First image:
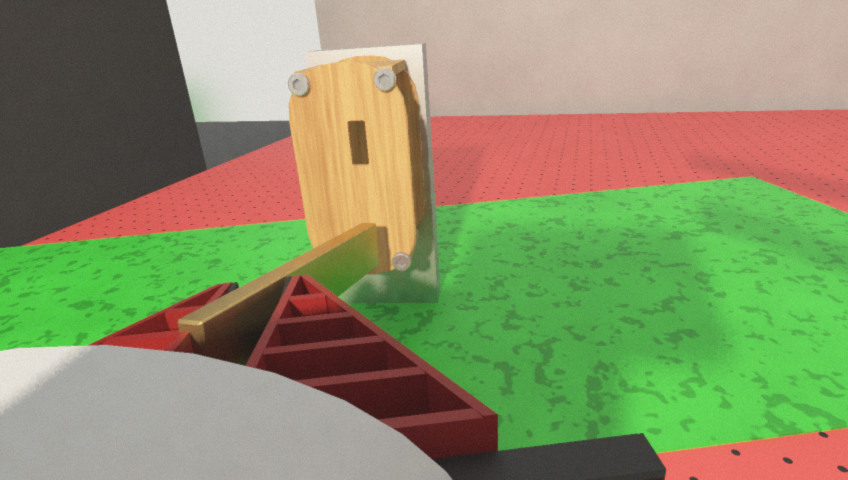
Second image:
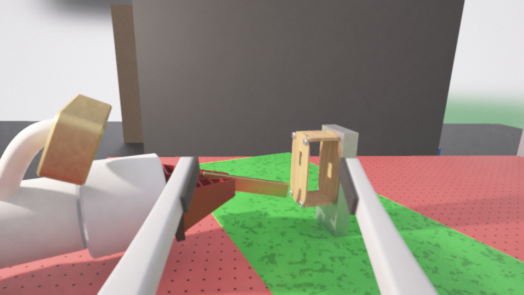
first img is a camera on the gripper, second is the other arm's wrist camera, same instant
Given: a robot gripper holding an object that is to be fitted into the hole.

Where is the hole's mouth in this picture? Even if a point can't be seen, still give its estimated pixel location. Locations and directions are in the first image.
(358, 143)
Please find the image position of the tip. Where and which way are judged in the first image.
(370, 243)
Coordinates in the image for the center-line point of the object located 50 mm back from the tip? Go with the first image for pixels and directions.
(284, 299)
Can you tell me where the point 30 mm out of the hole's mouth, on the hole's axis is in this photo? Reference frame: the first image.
(332, 168)
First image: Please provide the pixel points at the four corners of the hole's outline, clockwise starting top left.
(346, 120), (364, 120), (369, 165), (352, 165)
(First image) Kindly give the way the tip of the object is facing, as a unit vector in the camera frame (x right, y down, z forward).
[0.28, -0.24, 0.93]
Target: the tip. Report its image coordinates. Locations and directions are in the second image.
(287, 190)
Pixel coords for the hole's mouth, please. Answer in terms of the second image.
(300, 158)
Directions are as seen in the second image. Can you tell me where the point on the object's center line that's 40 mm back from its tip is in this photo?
(245, 184)
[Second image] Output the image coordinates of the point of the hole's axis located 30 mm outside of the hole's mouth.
(269, 160)
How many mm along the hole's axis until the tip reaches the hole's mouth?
13 mm
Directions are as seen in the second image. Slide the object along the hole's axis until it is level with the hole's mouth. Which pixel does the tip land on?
(300, 189)
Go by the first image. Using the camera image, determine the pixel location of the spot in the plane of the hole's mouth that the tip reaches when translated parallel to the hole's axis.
(377, 228)
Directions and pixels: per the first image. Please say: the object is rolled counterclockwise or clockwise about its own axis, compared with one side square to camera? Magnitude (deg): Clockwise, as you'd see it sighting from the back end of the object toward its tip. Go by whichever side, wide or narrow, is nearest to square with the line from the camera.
Clockwise, 32 degrees
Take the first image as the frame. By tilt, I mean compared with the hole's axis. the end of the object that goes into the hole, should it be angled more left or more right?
left
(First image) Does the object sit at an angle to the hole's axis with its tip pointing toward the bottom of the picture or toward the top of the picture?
Down
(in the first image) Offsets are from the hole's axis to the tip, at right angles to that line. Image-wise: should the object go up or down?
Up
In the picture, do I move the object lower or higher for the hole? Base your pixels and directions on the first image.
Move it higher in the picture.
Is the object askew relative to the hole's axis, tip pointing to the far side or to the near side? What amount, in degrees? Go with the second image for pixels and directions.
Near side, 6 degrees
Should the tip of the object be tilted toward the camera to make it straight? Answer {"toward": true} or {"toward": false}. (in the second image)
{"toward": false}
